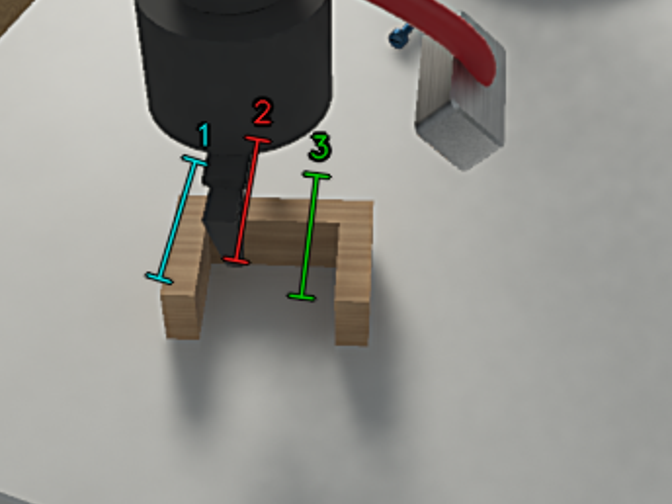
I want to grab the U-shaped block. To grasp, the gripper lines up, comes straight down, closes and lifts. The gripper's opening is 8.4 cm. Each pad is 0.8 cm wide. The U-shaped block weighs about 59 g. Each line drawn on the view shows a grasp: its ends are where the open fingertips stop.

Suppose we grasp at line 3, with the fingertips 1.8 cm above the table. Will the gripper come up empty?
No
